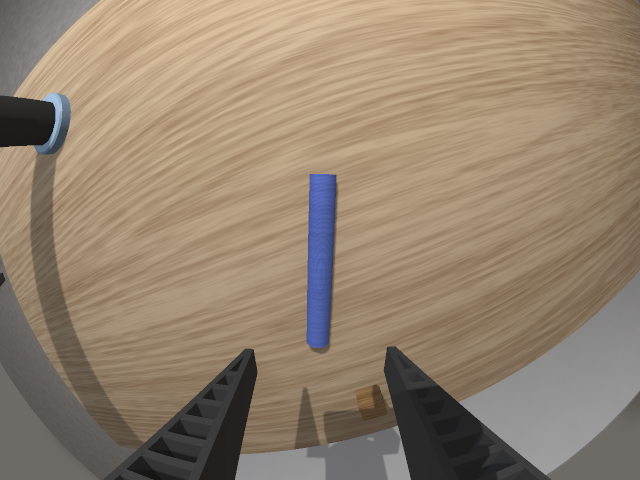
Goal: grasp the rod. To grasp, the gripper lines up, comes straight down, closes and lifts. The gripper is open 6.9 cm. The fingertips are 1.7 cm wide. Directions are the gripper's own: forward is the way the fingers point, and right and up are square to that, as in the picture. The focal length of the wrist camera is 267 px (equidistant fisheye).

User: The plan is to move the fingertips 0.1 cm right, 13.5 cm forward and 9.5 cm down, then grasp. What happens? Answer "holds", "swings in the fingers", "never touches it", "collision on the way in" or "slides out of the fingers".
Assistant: never touches it

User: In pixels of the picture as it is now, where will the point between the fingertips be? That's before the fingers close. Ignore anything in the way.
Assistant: [320, 350]

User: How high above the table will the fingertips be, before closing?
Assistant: 1.2 cm
